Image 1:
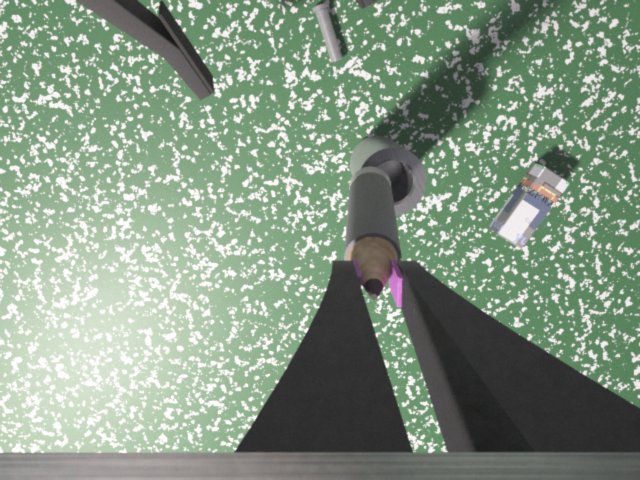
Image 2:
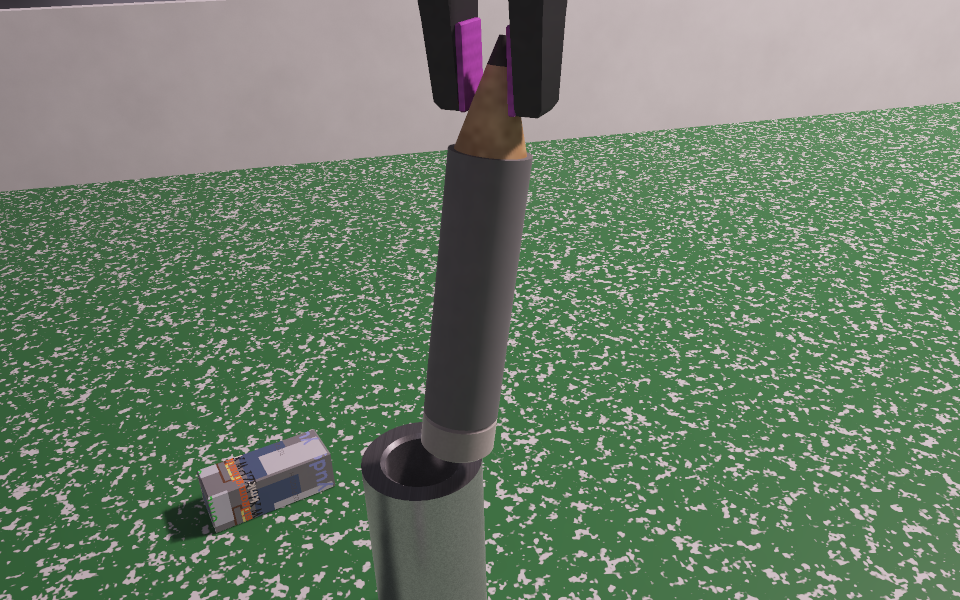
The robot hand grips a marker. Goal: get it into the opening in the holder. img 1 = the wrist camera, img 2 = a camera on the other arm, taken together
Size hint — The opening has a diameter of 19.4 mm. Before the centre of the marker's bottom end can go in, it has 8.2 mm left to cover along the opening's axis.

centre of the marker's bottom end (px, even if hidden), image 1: (370, 185)
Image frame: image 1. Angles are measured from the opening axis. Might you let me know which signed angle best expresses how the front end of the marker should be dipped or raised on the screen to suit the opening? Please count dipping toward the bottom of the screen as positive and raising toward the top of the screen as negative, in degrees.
+8.7°
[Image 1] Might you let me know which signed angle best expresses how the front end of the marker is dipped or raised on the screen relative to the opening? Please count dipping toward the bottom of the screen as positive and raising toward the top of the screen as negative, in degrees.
-8.7°
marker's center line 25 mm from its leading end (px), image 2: (467, 354)
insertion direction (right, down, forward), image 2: [0.03, 0.89, 0.46]
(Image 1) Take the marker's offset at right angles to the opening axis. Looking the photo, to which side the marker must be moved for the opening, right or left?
Right
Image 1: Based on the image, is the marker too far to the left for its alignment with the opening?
Yes
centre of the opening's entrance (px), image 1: (392, 182)
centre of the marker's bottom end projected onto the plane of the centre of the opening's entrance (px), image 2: (458, 469)
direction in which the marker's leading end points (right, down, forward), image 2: [-0.11, 0.92, 0.37]
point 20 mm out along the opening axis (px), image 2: (416, 394)
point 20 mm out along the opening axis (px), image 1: (398, 190)
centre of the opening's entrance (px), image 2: (421, 458)
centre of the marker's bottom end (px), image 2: (457, 444)
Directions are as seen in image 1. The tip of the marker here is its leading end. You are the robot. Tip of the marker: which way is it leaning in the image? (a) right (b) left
a
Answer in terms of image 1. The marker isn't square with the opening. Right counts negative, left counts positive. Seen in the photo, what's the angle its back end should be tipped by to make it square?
-4.3°
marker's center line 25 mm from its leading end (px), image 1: (370, 205)
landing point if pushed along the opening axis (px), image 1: (368, 182)
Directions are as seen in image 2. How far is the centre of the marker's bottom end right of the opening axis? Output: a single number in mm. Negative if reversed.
9.2
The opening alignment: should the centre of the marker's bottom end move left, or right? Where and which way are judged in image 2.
left
